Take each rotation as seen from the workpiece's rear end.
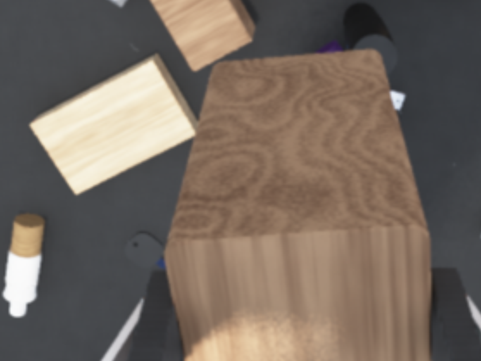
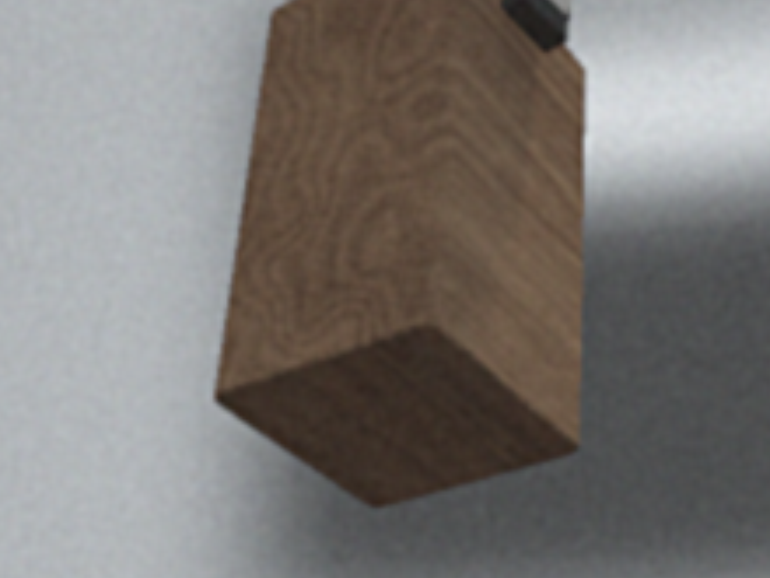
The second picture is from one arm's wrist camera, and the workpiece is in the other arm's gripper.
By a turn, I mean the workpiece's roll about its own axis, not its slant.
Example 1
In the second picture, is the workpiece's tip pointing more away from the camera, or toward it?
toward
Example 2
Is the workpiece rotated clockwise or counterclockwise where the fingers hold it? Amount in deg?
counterclockwise, 4.2 deg
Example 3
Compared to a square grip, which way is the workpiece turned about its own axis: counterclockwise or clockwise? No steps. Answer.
counterclockwise
